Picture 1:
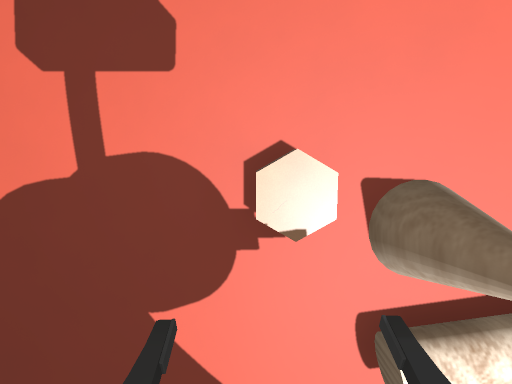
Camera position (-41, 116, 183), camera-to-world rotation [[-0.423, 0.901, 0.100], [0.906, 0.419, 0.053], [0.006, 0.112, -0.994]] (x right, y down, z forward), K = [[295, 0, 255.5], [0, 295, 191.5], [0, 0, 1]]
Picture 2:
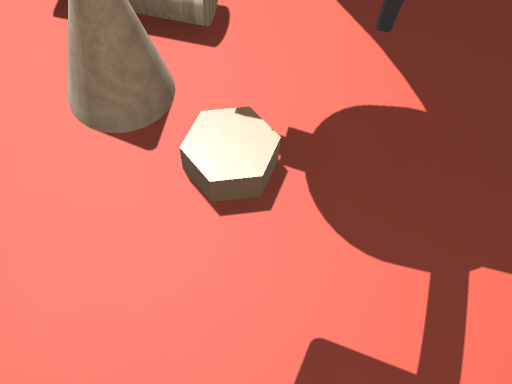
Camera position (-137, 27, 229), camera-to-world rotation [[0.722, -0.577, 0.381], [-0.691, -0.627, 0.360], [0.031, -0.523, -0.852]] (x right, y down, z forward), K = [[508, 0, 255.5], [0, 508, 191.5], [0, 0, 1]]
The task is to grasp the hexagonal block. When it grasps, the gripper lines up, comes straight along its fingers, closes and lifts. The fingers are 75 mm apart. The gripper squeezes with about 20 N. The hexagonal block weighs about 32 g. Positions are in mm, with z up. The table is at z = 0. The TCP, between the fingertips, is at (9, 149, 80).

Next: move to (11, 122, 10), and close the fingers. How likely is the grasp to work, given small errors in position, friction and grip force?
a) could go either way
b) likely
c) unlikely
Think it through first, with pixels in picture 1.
Open fingertips: (164, 243) and (288, 241)
Their height above the table: 10 mm
Way in: a finger hits the hexagonal block at (293, 237).
Answer: c
